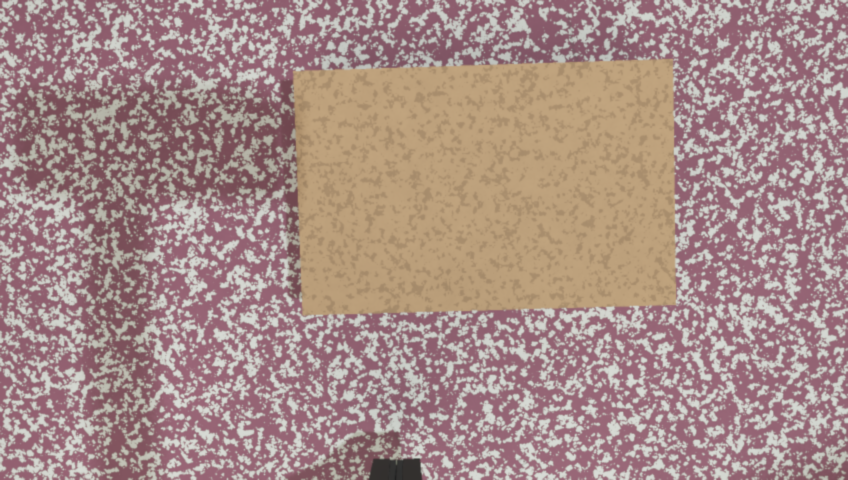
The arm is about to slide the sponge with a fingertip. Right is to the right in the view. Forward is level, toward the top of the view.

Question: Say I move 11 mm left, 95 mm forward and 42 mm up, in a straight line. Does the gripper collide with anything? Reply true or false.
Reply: false

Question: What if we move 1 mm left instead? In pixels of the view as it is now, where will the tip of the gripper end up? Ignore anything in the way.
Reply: (393, 477)
